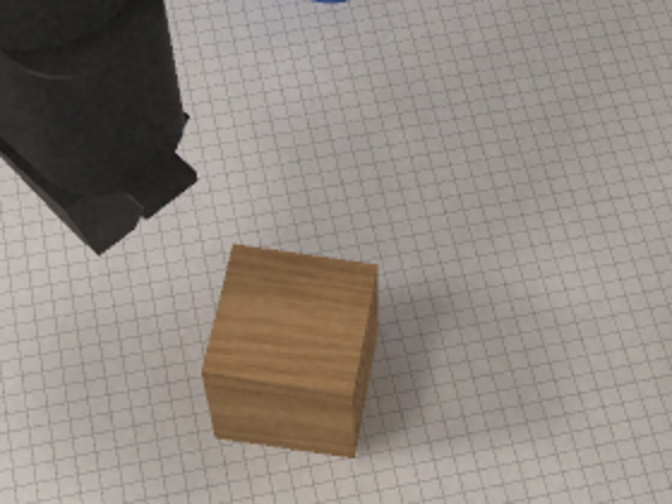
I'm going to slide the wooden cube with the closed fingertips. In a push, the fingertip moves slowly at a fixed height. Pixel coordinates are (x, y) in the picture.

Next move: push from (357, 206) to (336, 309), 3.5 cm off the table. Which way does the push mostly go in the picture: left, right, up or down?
down

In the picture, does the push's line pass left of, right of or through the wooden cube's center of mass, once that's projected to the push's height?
Right of it

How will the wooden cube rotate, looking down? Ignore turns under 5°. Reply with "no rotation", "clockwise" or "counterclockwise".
clockwise
